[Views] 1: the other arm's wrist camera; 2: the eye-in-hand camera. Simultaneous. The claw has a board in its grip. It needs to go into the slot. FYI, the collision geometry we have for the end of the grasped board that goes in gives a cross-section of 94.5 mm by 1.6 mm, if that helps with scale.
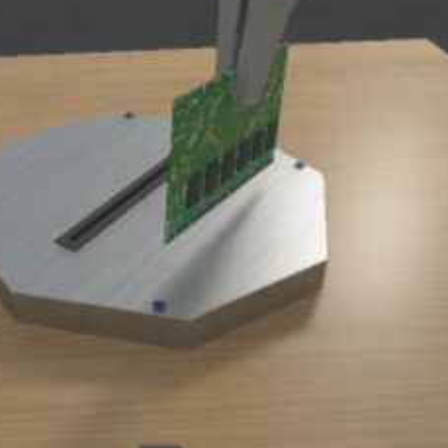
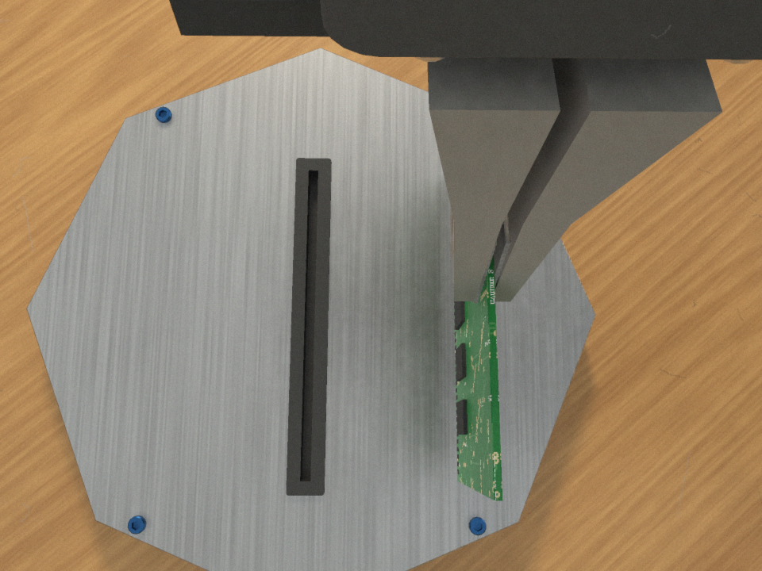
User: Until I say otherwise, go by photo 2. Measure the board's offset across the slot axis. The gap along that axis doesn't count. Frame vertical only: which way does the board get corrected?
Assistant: Toward the bottom
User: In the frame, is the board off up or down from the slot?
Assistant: up
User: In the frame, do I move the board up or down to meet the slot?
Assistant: down
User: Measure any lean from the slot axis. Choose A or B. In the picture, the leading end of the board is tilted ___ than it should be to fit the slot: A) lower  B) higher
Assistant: A
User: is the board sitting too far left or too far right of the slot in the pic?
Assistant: too far right
